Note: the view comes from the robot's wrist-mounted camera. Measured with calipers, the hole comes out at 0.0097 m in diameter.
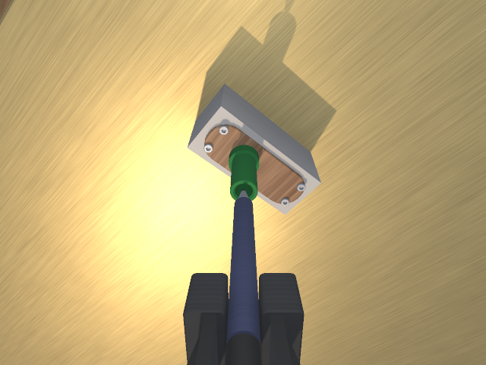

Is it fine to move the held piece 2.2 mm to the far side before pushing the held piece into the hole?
No. Tilt the held piece's rear end 11° to the far side, pivoting on its leading end. Then make that move, and push it straight in.
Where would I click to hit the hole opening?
(243, 192)
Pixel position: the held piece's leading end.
(243, 189)
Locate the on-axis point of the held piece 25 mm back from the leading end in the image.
(243, 210)
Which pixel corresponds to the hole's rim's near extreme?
(243, 184)
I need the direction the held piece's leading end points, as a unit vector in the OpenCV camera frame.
[0.00, -0.38, 0.92]
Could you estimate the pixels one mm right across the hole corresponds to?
1.9
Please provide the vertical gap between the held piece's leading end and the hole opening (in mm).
0.3 mm
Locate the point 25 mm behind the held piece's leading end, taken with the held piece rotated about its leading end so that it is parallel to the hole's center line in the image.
(243, 219)
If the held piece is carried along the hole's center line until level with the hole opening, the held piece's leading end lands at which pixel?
(243, 188)
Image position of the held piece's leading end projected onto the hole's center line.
(243, 192)
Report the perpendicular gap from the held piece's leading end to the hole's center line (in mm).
2.2 mm
